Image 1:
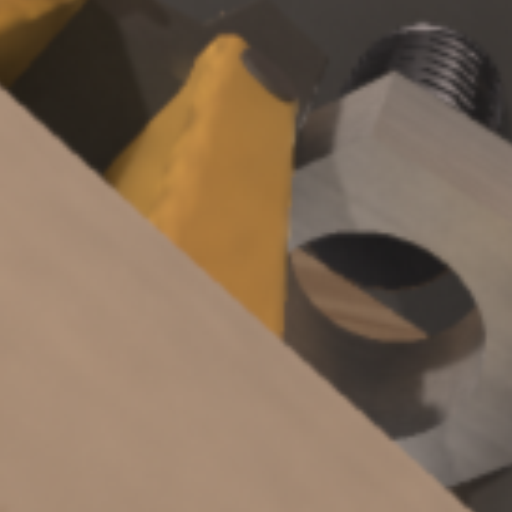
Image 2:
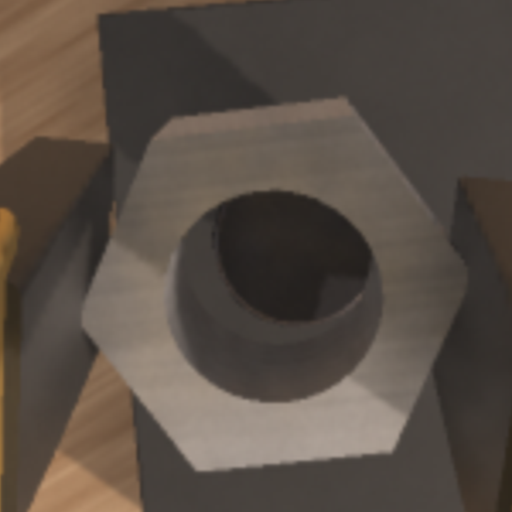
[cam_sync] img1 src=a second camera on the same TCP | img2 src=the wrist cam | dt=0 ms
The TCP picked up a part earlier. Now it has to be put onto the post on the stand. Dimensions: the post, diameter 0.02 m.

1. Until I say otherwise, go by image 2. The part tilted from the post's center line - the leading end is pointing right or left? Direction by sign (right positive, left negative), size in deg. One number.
1
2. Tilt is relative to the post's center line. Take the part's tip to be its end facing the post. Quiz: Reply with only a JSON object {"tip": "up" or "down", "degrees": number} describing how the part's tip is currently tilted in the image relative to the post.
{"tip": "up", "degrees": 5}
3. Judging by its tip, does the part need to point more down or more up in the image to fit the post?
down
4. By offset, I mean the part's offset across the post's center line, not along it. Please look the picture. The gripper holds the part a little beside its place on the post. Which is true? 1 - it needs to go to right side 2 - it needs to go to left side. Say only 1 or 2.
1
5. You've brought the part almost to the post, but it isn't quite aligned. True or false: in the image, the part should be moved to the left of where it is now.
False
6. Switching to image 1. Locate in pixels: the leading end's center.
[390, 250]
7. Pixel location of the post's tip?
[381, 212]
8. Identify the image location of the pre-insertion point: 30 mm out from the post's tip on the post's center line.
[311, 387]
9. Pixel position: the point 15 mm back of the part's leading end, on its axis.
[369, 327]
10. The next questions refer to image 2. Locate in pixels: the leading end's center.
[277, 253]
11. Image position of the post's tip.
[298, 243]
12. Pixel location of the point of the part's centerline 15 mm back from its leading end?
[273, 292]
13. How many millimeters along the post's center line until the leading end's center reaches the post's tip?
5 mm
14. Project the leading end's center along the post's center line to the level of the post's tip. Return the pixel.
[278, 245]
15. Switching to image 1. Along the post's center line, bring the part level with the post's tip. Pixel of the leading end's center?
[399, 224]
